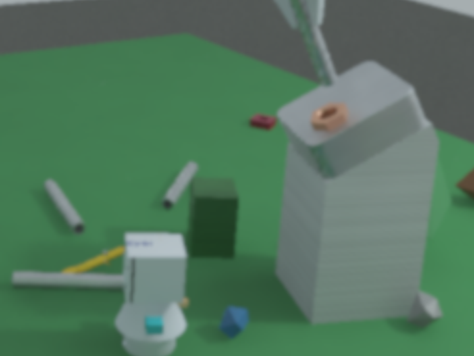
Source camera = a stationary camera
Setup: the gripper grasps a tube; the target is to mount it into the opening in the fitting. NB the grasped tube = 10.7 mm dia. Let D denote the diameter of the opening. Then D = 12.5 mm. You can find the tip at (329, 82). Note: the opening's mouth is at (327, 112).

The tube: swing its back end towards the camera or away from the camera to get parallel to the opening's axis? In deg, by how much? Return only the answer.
away, 3 deg

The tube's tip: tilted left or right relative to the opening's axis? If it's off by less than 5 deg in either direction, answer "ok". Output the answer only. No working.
ok

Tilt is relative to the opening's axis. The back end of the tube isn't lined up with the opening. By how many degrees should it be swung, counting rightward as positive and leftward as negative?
-3°

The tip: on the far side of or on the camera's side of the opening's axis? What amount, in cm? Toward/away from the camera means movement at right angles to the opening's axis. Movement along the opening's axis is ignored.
Unclear from this view: somewhere between 0.30 cm to the far side and 1.50 cm to the far side. A closer look or another angle would help.
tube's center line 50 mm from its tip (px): (303, 14)
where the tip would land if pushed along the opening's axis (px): (338, 103)
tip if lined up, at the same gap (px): (318, 91)
